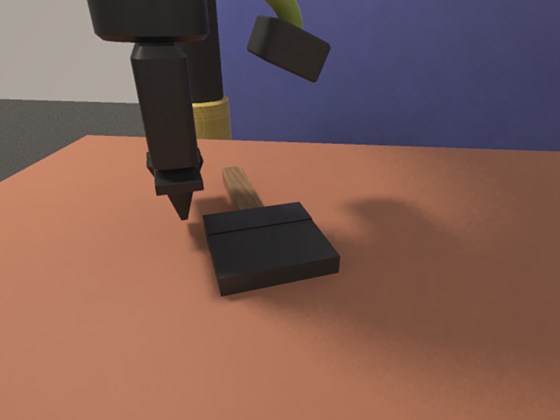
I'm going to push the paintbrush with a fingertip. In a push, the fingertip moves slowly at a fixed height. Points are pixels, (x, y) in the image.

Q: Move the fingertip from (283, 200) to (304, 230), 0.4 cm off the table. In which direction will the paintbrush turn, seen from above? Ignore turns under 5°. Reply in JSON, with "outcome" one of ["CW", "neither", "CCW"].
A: {"outcome": "CW"}

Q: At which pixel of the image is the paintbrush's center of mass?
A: (257, 224)
